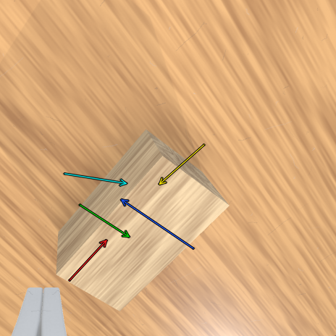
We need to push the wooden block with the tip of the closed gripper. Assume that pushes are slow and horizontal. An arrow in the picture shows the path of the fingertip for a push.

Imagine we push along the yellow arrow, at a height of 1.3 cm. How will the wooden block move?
It slides along with almost no turn.
